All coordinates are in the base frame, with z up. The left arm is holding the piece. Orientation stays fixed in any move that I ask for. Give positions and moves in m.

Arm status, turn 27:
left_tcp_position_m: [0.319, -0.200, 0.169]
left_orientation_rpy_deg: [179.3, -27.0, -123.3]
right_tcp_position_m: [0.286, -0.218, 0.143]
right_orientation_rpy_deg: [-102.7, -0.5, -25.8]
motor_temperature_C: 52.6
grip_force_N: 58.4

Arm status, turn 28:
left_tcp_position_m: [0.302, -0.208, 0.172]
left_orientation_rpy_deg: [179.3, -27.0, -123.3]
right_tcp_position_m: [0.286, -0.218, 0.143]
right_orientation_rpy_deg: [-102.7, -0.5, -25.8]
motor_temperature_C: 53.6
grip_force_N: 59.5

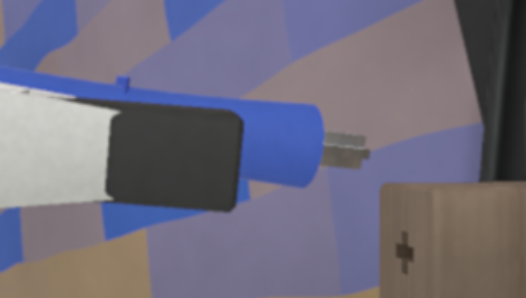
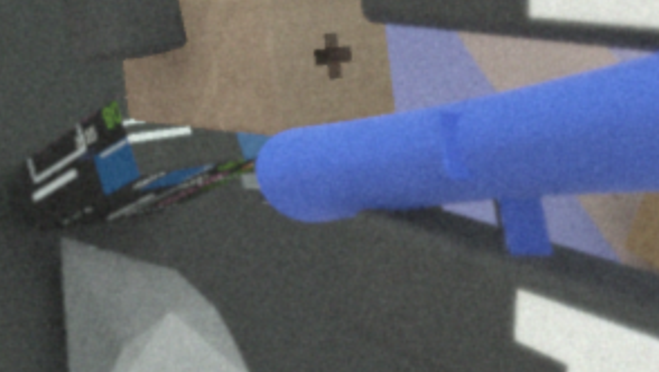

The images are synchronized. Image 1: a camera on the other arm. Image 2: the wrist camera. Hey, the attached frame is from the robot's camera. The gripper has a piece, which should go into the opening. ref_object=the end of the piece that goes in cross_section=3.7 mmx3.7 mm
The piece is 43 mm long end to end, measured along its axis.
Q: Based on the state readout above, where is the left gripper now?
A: [0.302, -0.208, 0.172]
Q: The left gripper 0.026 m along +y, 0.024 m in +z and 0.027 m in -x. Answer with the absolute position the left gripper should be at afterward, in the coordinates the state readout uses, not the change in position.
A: [0.275, -0.182, 0.196]
